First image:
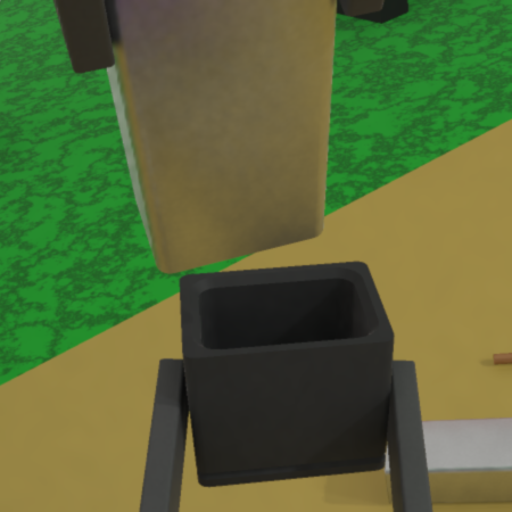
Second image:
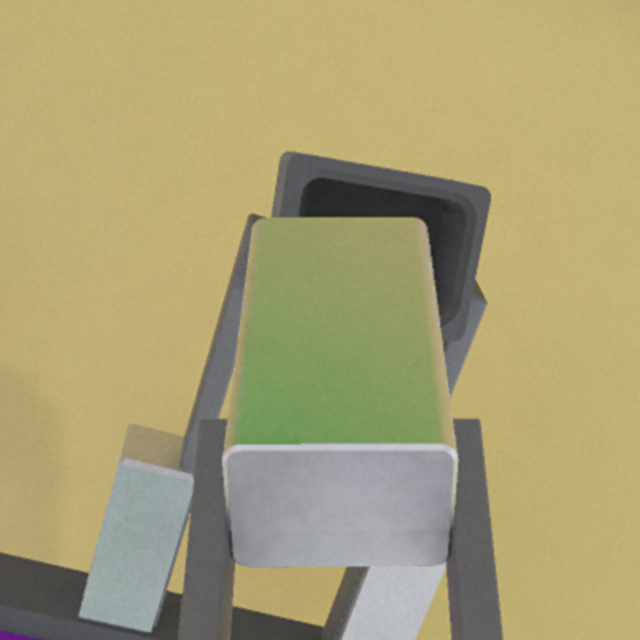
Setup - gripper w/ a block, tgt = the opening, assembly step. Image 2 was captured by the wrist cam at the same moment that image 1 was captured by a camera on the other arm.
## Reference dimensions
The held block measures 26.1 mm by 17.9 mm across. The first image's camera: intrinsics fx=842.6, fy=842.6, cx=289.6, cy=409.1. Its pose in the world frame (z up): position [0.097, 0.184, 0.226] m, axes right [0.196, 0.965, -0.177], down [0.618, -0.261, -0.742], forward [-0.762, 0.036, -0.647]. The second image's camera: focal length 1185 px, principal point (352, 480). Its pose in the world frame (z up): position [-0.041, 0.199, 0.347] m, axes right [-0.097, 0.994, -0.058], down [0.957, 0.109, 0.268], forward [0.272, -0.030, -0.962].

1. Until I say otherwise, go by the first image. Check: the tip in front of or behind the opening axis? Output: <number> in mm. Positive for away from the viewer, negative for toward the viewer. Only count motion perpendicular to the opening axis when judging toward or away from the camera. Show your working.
Tip at (228, 213), opening at (281, 305)
Gap along the axis ≈ 19.1 mm
Pushed straight in, it lands at (235, 317)
Its miss has a component of 10.1 px toward the viewer
Scale that way ≈ 3.18 px/mm
Offset = 10.1 / 3.18 = 3.2 mm
=> -3.2

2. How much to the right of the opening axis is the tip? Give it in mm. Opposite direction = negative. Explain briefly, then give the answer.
Tip at (228, 213), opening at (281, 305)
Gap along the axis ≈ 19.1 mm
Pushed straight in, it lands at (235, 317)
Its miss has a component of 46.1 px to the left
Scale that way ≈ 5.87 px/mm
Offset = 46.1 / 5.87 = 7.9 mm
=> -7.9

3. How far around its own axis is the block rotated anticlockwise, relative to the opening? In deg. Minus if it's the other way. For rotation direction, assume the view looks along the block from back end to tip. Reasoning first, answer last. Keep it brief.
Across its tip, its midline runs from (149, 233) to (305, 195)
Matched to the opening, that would run from (147, 221) to (308, 206)
So it's rolled about 11° anticlockwise
=> 11

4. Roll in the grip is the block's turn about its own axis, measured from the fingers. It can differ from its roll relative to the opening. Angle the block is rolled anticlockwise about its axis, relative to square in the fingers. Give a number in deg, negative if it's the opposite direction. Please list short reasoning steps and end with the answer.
Across its tip, its midline runs from (149, 233) to (305, 195)
Square in the fingers, that would run from (149, 233) to (305, 195)
So it's rolled about 0°
=> 0

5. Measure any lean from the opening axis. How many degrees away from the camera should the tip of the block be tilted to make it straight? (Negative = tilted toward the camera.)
-22°

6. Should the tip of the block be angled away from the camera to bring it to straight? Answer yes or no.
no
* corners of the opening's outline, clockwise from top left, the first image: (196, 282), (352, 270), (374, 331), (201, 346)
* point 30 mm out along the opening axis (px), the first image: (276, 134)
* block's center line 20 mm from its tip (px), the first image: (219, 111)
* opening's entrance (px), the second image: (378, 250)
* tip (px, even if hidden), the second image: (339, 271)
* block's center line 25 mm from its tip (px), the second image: (340, 358)
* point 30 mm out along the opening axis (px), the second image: (404, 270)
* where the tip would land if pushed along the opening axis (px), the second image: (329, 258)

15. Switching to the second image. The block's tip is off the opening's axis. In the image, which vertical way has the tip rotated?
Up

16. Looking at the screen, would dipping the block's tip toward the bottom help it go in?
Yes
